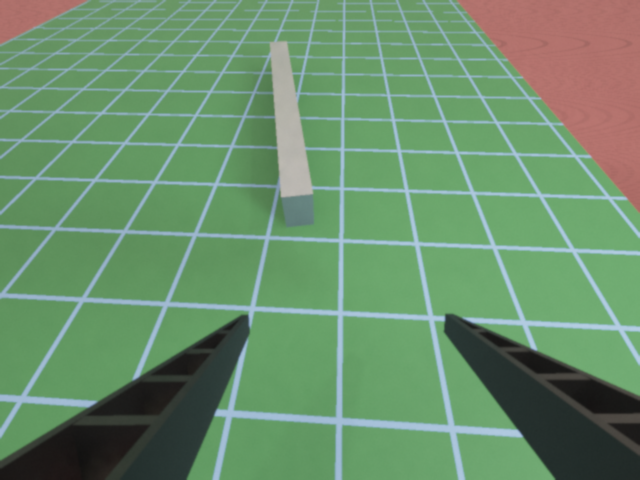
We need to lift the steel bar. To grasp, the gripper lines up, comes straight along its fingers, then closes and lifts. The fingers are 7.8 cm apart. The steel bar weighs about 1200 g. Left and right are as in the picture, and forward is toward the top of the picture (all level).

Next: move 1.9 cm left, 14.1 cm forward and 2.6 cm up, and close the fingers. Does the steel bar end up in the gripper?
No

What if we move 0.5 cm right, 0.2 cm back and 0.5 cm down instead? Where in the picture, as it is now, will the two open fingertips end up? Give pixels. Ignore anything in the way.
[263, 331] and [453, 330]

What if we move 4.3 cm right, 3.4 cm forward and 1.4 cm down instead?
[348, 266] and [499, 265]

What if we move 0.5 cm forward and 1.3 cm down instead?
[258, 323] and [431, 322]
